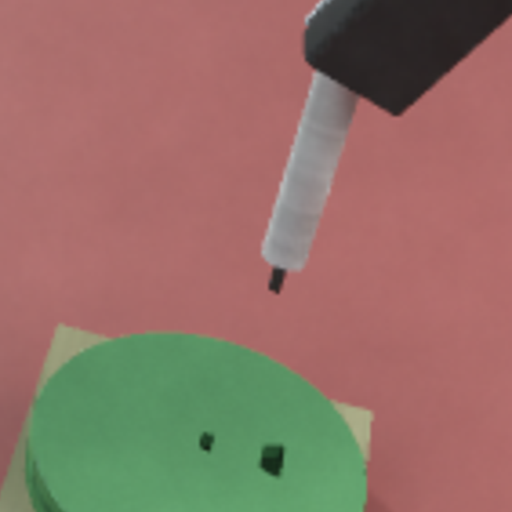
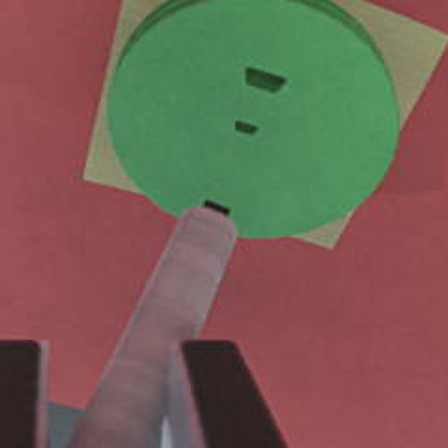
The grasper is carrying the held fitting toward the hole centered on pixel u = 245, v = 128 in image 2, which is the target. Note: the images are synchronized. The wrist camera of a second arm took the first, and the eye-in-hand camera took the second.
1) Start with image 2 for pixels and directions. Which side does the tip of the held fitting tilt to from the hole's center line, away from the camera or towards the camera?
away

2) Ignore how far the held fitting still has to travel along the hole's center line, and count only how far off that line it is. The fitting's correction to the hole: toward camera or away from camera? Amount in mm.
Away from camera, 4.2 mm.

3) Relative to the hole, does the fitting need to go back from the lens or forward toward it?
Back from the lens, 4.2 mm.

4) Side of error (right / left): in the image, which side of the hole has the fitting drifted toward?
Left

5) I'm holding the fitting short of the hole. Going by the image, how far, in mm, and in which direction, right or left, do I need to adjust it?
4.2 mm, right

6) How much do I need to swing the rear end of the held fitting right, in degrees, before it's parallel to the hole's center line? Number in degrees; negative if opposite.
12
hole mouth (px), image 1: (206, 441)
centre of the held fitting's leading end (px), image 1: (274, 287)
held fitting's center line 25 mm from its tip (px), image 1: (325, 123)
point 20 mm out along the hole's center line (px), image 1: (236, 348)
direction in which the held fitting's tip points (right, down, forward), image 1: [-0.31, 0.76, 0.57]
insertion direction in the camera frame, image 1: [-0.29, 0.62, 0.73]
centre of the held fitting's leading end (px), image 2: (217, 208)
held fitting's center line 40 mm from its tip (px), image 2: (127, 410)
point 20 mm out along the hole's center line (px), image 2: (244, 196)
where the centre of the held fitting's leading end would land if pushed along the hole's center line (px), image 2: (222, 107)
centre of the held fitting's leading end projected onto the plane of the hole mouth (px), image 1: (228, 424)

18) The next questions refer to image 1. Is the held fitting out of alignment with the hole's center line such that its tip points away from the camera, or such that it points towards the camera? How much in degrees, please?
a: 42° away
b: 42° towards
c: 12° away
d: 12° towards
d

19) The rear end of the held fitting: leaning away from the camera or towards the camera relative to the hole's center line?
away
